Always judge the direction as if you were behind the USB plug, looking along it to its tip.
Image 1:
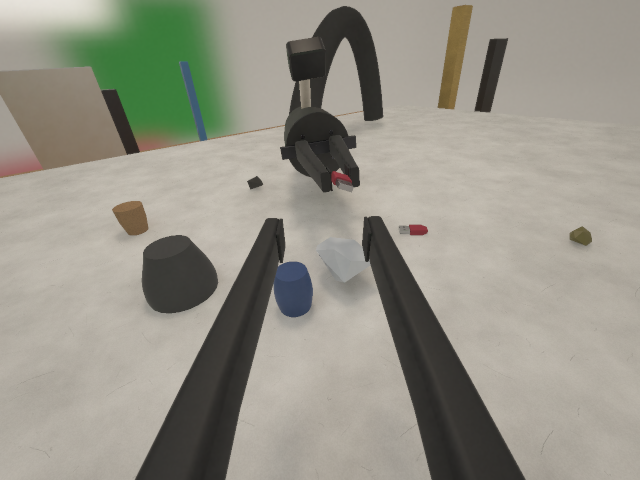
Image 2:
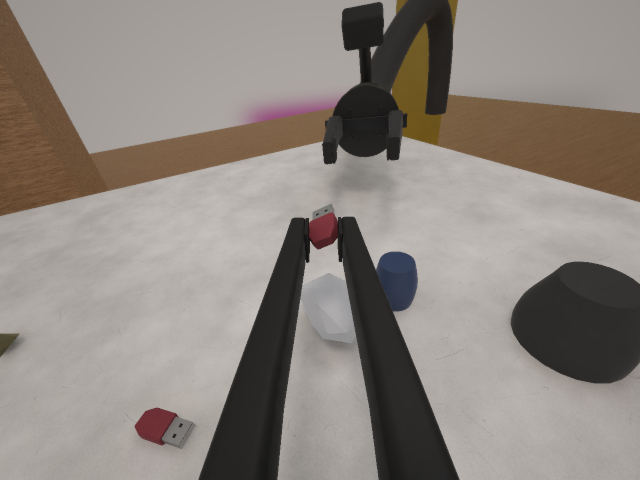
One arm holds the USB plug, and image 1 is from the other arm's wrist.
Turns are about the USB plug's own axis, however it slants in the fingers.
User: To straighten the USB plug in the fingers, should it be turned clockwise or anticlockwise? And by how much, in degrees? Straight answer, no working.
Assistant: Clockwise, 26 degrees
